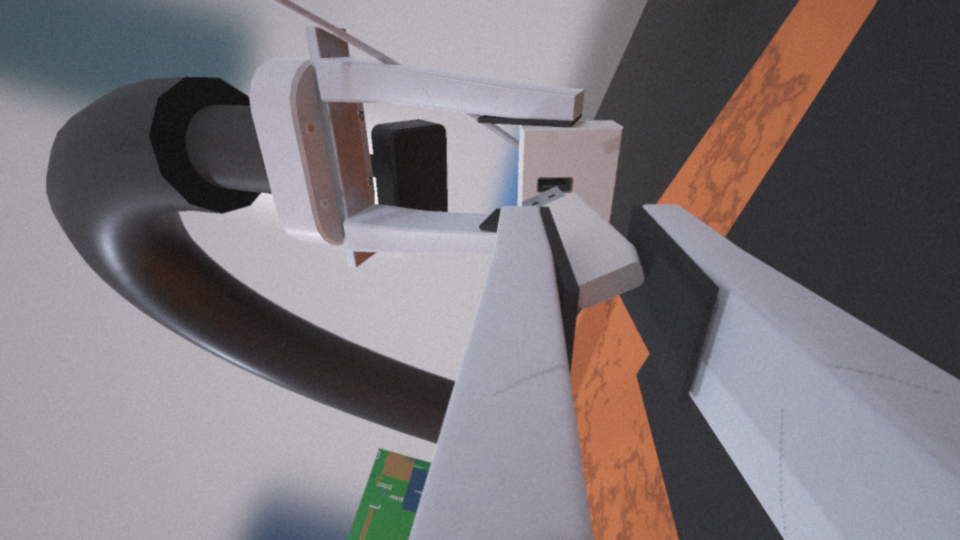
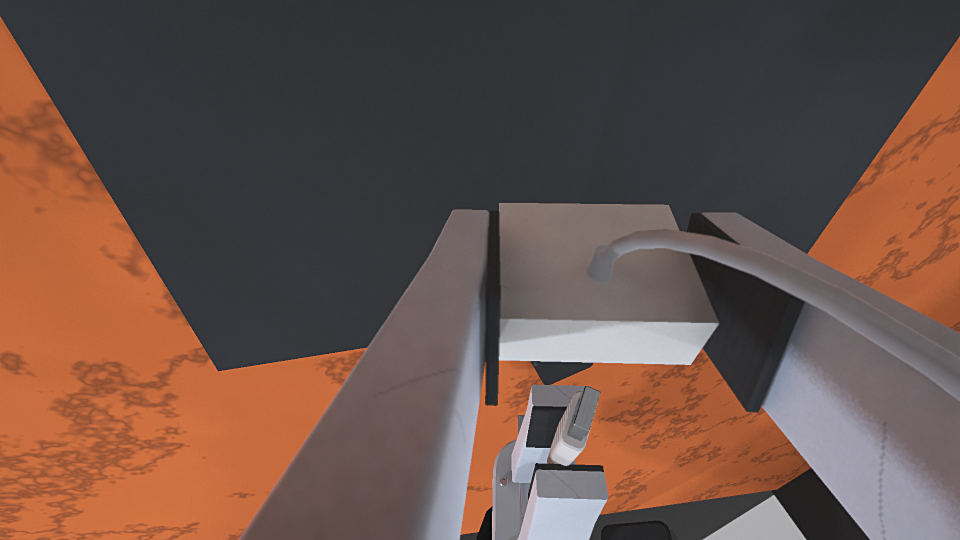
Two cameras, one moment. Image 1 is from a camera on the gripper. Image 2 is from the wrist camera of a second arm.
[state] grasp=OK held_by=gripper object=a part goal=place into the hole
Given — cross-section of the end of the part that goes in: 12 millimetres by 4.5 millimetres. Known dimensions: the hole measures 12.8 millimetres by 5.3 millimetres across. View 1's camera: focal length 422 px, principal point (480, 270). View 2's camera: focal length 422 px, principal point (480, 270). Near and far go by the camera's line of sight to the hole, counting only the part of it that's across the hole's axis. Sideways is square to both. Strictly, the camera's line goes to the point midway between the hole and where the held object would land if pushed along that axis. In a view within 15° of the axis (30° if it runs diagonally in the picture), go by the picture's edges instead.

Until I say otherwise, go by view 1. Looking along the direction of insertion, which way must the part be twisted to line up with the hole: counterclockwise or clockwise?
clockwise
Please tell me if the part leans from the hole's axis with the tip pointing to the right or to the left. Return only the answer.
Left
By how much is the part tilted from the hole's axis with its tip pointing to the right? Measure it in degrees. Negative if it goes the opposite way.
-8
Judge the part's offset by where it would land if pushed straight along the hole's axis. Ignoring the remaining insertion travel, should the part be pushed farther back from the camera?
Yes.
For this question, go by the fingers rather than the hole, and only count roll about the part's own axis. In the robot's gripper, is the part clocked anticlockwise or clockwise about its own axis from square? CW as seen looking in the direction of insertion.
Anticlockwise
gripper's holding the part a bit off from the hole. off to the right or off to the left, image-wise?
to the left
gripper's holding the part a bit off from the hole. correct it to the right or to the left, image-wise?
to the right
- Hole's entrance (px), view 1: (554, 185)
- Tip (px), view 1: (541, 200)
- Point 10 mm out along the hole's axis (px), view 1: (558, 193)
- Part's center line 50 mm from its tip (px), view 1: (602, 277)
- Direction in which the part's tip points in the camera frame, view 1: [-0.13, -0.47, 0.87]
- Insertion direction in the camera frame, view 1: [0.02, -0.47, 0.88]
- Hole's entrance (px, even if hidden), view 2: (586, 317)
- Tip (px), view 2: (587, 407)
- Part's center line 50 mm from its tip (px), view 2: (561, 446)
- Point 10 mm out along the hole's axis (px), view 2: (579, 340)
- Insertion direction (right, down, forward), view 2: [-0.01, -0.68, -0.73]
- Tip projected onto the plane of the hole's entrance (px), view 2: (610, 348)
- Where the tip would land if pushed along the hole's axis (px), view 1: (532, 174)
